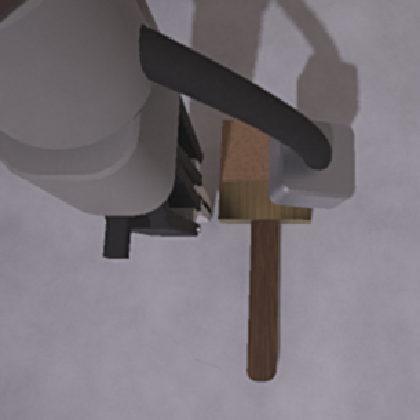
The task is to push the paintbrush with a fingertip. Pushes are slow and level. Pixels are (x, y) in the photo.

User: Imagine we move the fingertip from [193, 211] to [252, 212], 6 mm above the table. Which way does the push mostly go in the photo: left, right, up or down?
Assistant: right

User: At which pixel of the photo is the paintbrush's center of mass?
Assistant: [265, 213]

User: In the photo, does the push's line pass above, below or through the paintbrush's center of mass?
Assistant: Through it

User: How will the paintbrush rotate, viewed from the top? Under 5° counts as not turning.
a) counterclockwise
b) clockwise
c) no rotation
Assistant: c
